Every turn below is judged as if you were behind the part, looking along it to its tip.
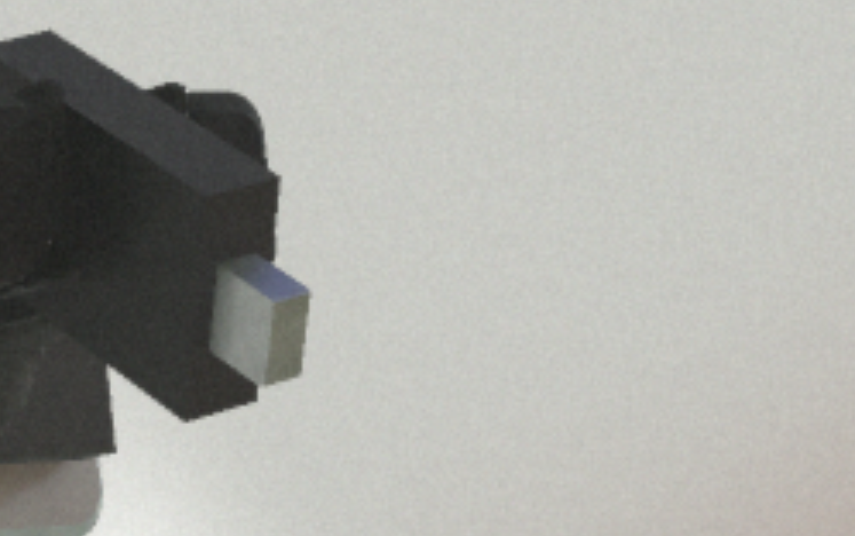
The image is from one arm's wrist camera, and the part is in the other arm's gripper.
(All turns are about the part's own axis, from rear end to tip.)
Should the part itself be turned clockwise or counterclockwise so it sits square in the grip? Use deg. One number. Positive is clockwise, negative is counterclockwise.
-14
